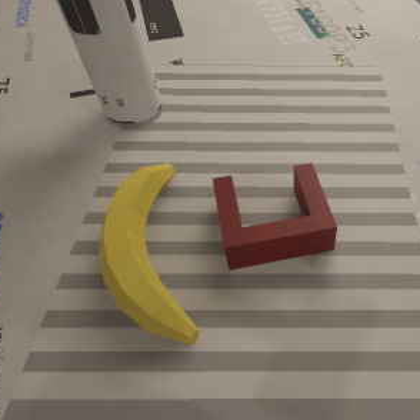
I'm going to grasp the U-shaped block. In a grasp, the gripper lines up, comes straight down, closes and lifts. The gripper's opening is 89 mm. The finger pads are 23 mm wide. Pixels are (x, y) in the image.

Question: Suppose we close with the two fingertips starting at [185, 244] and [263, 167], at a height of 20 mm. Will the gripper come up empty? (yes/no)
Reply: no
